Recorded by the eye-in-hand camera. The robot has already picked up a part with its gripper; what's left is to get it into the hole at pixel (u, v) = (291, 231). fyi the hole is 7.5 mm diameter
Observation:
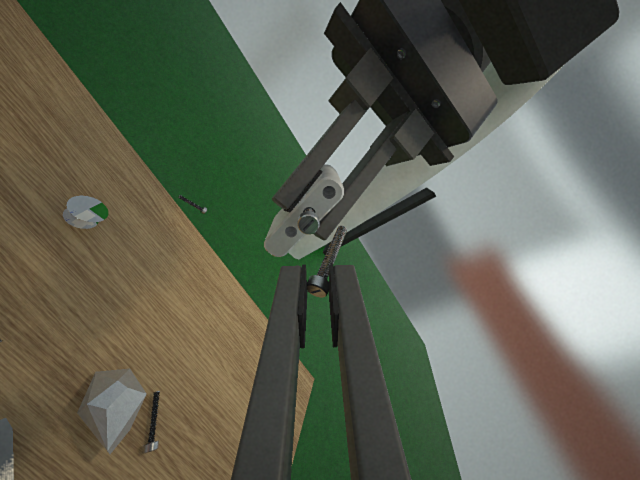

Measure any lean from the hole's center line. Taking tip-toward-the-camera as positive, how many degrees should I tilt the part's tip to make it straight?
-22 degrees
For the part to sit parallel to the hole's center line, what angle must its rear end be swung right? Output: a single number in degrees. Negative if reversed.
+22
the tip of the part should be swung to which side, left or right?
left
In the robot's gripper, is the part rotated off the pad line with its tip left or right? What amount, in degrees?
22° right
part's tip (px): (342, 228)
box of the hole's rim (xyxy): [284, 226, 297, 237]
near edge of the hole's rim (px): (290, 226)
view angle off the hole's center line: 27°
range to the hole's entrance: 13.7 cm
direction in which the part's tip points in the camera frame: [0.35, -0.72, 0.60]
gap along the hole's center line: 1.5 mm
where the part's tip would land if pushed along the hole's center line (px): (342, 227)
